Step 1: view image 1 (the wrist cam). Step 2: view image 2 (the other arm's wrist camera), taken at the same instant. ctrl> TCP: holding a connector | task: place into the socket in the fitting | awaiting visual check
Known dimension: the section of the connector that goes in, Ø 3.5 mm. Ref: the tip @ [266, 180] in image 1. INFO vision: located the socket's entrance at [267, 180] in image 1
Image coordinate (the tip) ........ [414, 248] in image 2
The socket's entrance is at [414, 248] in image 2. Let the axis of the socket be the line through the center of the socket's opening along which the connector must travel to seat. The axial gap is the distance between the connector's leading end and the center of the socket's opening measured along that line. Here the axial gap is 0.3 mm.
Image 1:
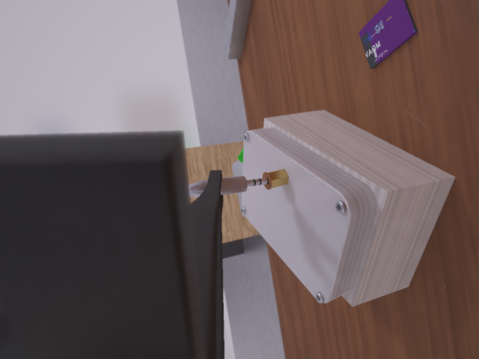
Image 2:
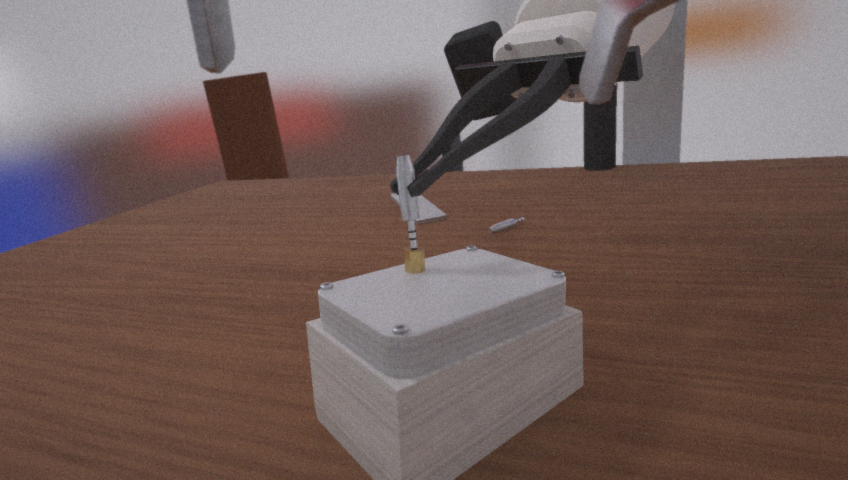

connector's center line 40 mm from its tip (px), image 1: [195, 189]
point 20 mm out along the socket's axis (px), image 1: [233, 189]
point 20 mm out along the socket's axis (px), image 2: [412, 207]
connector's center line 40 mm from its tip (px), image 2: [404, 163]
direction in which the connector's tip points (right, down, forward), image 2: [0.11, 0.98, 0.18]
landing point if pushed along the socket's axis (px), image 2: [414, 248]
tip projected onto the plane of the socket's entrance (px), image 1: [267, 180]
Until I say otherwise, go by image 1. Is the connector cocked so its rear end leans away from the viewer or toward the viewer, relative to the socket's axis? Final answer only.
toward
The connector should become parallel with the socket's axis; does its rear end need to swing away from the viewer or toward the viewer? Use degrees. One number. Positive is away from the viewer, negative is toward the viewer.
3
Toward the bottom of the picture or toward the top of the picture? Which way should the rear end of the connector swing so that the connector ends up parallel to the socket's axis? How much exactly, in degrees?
down, 5°
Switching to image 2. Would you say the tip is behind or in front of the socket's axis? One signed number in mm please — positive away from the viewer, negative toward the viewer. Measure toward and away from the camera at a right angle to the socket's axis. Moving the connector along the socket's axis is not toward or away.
0
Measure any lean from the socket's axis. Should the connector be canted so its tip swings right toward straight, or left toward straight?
Left
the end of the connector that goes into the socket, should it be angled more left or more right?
left
